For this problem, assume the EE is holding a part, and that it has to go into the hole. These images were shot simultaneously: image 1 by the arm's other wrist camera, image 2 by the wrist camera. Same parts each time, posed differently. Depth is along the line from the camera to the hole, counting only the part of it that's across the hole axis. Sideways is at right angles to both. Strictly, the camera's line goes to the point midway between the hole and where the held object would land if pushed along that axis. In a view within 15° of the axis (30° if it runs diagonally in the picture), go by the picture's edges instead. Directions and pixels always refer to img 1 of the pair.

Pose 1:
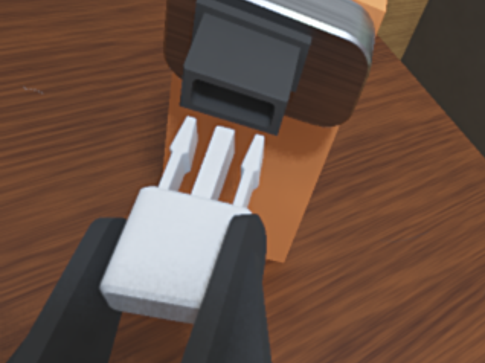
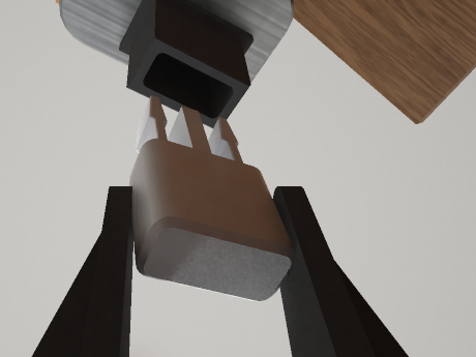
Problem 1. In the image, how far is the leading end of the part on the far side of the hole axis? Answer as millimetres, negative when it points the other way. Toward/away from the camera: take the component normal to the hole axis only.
-2.0
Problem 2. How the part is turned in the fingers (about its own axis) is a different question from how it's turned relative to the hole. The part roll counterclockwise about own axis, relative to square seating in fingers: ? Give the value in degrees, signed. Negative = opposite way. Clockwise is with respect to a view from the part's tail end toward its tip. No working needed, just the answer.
-21
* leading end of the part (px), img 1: (226, 137)

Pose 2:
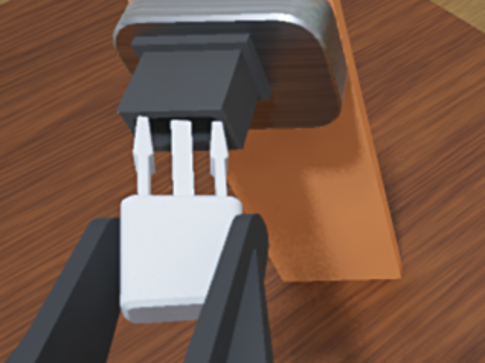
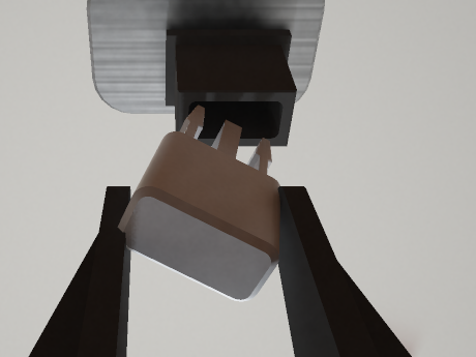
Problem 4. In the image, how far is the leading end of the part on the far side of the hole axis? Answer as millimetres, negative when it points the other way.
-3.3
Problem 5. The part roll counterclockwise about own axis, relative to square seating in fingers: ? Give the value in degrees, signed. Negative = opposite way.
-24
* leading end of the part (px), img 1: (181, 130)

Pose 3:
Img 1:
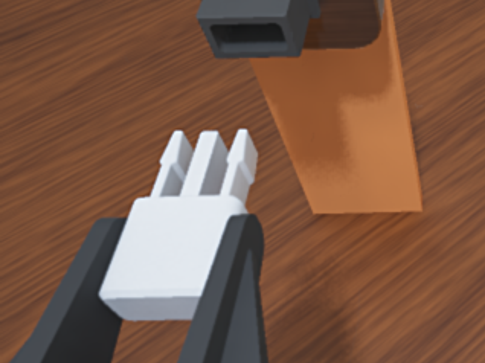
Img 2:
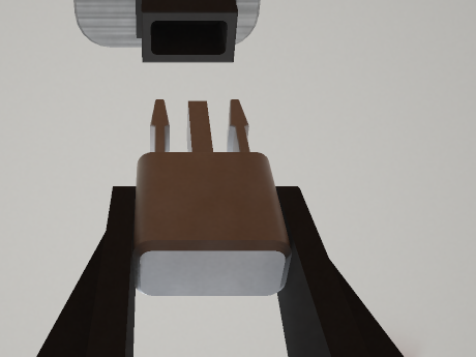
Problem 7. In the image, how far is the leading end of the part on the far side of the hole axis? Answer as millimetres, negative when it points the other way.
0.0
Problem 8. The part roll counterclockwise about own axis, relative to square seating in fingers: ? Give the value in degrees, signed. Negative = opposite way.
0
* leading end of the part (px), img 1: (217, 143)

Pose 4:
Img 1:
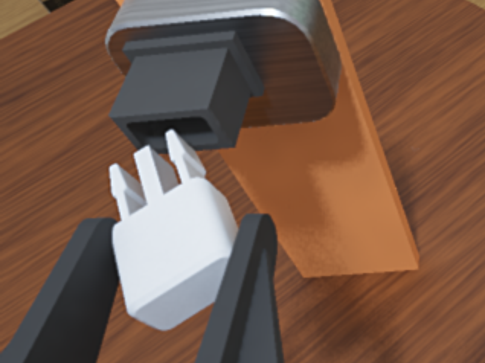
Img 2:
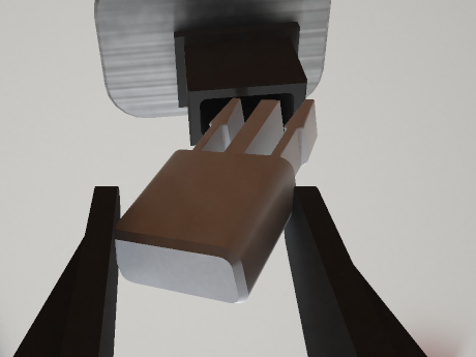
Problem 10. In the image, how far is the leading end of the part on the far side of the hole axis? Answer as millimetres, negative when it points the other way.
4.6
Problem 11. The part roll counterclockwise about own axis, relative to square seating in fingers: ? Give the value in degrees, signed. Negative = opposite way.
16
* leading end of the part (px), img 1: (153, 159)

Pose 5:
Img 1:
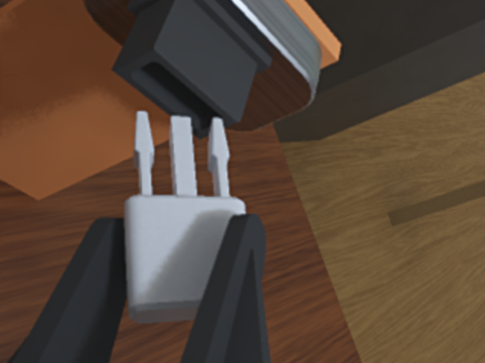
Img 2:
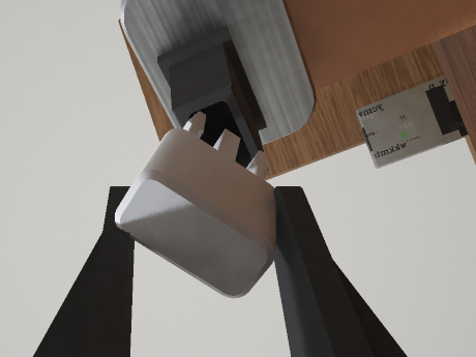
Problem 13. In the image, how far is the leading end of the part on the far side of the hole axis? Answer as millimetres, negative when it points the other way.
1.4
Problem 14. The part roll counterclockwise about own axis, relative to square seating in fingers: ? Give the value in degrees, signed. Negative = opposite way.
-31
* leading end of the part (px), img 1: (179, 125)

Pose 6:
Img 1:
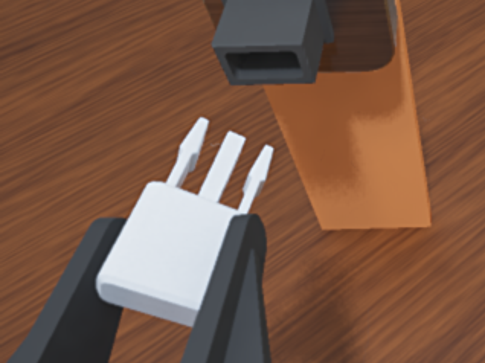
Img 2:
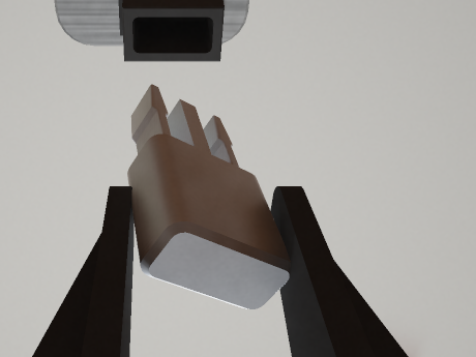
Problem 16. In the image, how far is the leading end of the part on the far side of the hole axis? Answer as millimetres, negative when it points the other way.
-2.8
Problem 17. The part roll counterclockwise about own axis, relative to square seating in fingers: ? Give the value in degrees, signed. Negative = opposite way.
-31
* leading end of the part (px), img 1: (234, 143)
